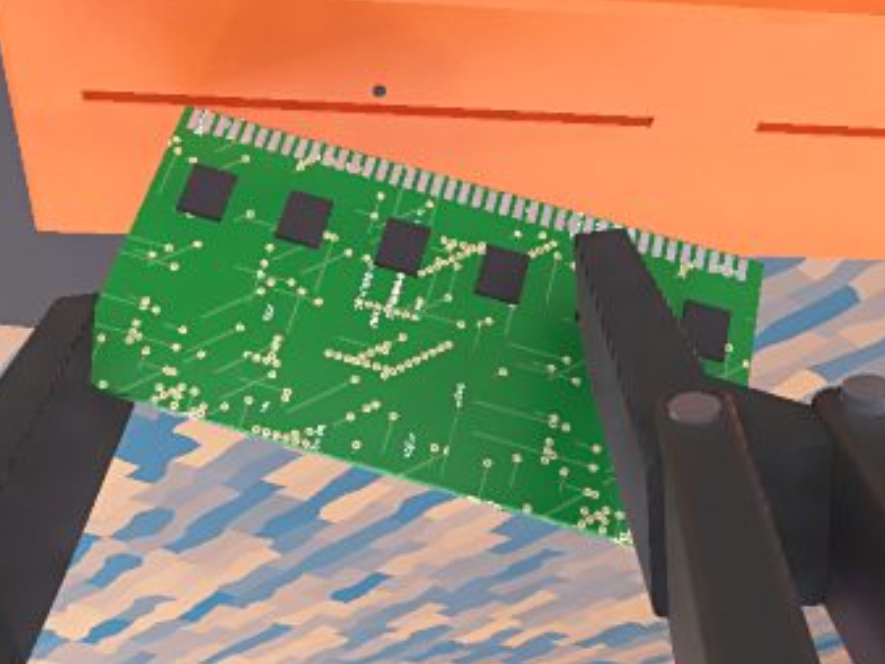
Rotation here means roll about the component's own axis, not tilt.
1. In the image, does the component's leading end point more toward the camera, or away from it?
away

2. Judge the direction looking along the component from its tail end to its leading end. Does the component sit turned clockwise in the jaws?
yes
